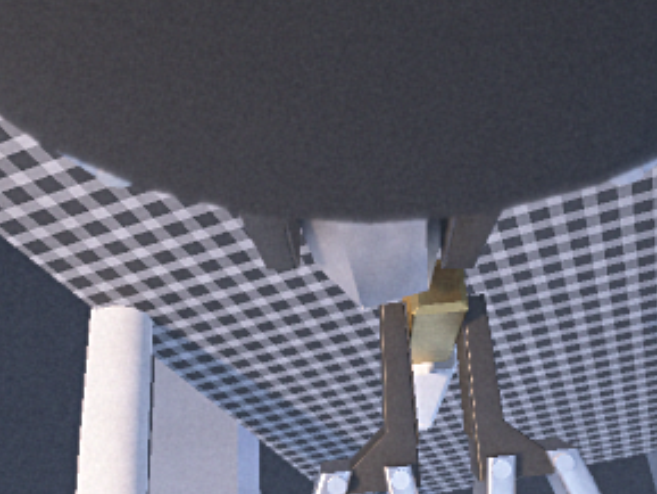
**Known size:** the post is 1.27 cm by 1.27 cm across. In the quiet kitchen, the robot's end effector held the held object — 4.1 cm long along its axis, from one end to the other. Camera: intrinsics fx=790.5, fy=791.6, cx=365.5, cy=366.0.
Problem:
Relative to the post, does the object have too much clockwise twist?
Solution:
No.
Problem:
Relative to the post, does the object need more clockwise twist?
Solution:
Yes.
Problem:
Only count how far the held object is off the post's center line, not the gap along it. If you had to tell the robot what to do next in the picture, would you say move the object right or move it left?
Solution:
I'd say move it right.
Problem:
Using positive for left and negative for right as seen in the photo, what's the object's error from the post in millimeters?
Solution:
+13.0 mm
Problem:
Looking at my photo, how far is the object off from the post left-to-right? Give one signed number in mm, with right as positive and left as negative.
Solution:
-13.0 mm
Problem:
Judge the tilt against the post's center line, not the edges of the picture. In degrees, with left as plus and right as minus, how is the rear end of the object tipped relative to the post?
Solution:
+5°
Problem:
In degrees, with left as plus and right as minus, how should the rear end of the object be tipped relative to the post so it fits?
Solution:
-5°
